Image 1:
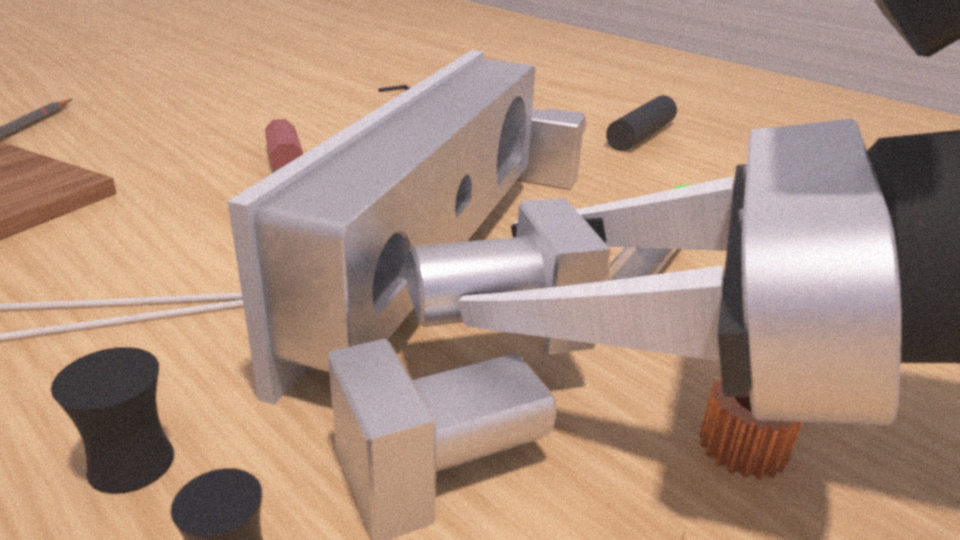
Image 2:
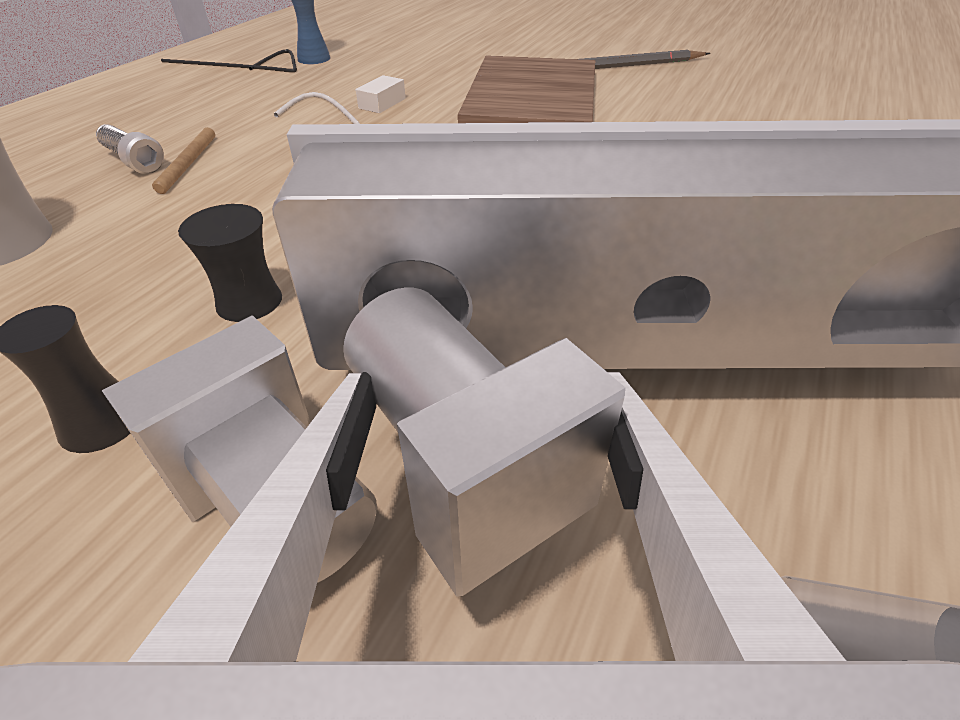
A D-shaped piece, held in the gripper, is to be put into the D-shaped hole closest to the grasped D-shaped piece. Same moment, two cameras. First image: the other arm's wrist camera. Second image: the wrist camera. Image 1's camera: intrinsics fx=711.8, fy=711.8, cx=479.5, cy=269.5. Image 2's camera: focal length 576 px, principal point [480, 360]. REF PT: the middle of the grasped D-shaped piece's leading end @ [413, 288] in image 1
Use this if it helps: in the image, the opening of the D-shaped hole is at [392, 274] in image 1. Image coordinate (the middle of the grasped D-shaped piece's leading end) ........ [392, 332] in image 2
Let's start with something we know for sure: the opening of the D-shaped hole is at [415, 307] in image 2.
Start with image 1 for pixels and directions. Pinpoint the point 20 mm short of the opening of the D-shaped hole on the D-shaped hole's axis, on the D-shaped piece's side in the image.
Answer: [448, 287]
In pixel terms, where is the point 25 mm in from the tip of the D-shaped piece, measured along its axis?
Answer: [487, 280]
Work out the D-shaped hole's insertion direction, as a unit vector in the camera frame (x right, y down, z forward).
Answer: [-0.94, -0.20, 0.27]
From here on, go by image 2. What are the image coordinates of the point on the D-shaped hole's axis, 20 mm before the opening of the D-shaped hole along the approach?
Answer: [408, 360]
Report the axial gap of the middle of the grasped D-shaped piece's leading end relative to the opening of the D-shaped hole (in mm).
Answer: 9.7 mm
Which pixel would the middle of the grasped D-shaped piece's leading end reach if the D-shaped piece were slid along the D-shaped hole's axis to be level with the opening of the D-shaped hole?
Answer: [396, 308]
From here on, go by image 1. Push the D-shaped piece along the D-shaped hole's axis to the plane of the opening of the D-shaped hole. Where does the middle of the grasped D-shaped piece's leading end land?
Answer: [386, 282]
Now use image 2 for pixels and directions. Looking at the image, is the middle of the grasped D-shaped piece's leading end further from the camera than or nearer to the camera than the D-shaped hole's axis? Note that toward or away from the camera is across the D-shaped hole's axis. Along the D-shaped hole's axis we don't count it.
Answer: further
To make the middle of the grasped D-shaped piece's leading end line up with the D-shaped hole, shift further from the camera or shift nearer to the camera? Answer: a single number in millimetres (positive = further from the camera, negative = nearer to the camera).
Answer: -1.2
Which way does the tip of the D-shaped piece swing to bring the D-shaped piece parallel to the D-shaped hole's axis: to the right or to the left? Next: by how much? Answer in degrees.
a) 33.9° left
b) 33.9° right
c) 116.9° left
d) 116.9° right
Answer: b
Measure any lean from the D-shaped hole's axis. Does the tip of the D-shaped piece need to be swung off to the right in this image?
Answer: Yes.
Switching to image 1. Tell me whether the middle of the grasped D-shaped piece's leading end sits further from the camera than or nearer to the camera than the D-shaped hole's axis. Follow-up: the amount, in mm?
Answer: nearer, 4.2 mm
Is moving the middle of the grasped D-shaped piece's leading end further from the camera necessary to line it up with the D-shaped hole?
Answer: yes
